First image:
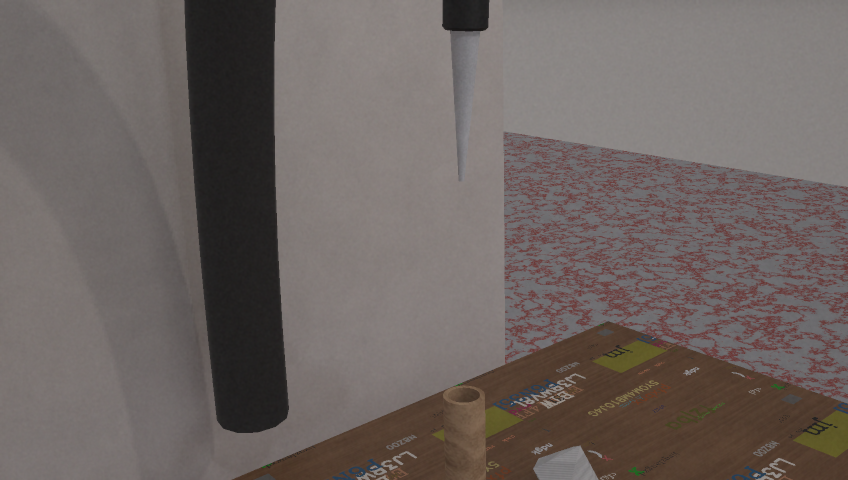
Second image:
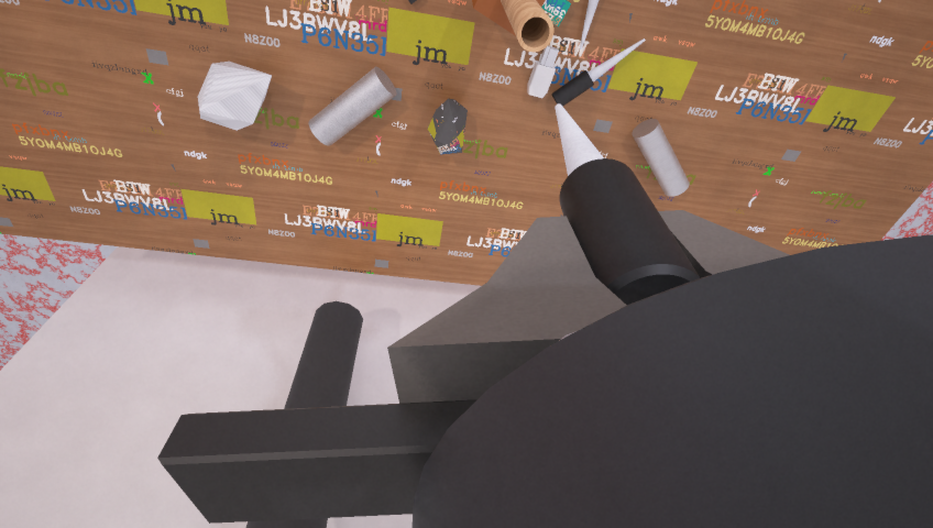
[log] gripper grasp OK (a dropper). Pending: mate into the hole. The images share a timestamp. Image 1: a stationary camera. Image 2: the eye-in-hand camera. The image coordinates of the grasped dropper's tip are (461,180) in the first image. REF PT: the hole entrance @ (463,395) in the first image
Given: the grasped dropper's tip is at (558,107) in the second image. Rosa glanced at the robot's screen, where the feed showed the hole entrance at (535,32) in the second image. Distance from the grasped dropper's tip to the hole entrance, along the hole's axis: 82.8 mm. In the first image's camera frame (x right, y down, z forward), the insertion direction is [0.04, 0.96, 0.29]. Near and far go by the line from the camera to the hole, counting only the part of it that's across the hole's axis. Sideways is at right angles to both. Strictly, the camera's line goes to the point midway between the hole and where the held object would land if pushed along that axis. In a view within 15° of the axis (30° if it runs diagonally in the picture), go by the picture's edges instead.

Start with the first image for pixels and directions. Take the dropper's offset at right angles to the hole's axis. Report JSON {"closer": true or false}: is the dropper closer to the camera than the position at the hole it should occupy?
{"closer": false}

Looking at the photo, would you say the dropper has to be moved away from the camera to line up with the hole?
No
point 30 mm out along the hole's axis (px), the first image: (462,322)
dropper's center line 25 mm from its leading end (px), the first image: (463,111)
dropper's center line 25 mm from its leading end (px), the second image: (573,139)
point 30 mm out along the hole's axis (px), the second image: (546,51)
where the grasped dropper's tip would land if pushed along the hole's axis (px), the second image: (524,38)
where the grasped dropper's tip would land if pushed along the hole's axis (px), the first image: (465,388)

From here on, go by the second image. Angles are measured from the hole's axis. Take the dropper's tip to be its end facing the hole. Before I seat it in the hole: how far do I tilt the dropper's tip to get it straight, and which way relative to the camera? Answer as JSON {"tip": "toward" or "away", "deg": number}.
{"tip": "toward", "deg": 3}

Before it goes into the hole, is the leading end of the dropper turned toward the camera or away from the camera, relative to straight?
away
